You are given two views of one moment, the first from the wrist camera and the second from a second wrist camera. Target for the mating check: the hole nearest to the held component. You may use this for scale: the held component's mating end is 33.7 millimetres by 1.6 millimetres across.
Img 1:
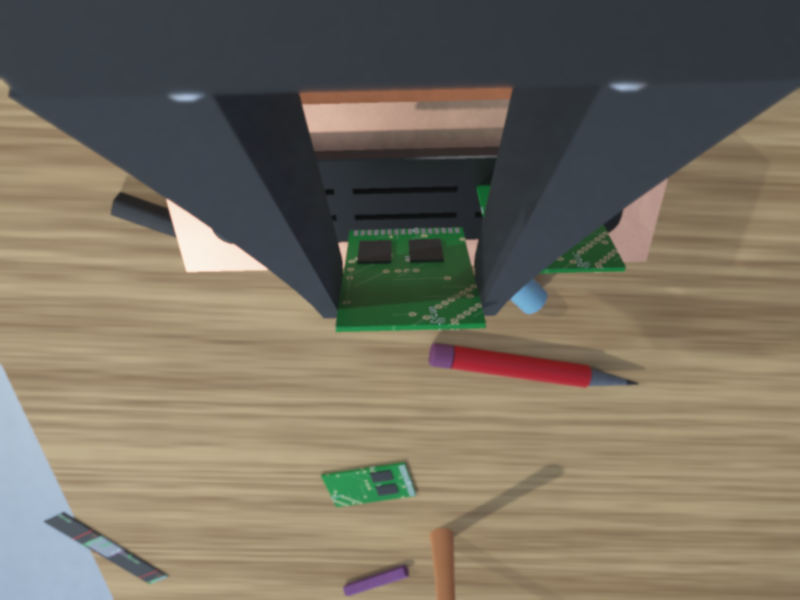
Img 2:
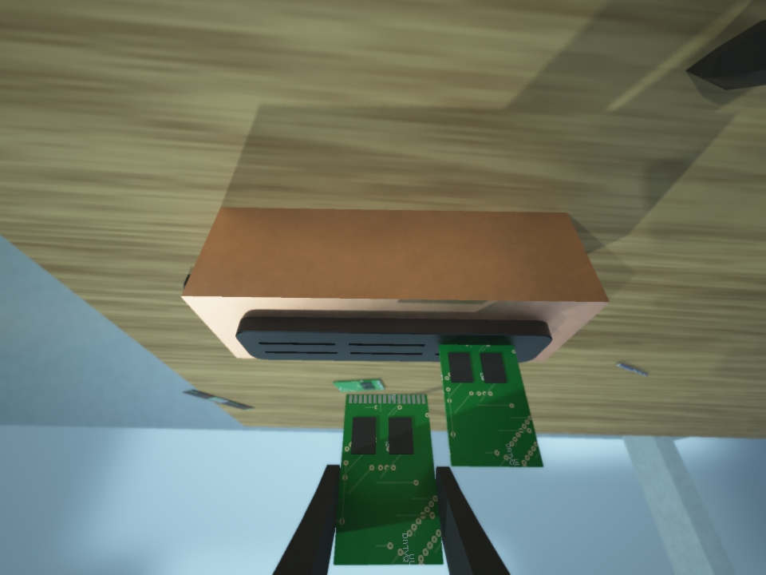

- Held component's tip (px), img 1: [405, 231]
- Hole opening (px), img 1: [405, 190]
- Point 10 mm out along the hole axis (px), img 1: [405, 205]
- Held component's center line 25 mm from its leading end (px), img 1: [407, 269]
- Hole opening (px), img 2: [386, 344]
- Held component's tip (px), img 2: [386, 394]
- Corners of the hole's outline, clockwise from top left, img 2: [348, 343], [425, 344], [424, 346], [348, 345]
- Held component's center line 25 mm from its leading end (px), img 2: [387, 460]
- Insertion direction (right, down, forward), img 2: [0.01, -0.82, 0.57]
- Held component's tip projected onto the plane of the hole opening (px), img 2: [386, 347]
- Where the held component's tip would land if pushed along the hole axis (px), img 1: [405, 197]
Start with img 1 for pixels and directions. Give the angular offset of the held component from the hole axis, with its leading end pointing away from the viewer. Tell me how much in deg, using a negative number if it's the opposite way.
7
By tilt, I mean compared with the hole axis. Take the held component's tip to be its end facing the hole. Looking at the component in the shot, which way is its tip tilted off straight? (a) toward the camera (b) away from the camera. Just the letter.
b
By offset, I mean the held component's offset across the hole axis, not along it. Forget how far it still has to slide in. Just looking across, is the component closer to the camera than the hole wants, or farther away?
farther away
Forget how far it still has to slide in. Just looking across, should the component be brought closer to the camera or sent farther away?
closer
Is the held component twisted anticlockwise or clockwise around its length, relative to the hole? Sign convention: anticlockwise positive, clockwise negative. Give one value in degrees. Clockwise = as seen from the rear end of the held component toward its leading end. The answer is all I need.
0
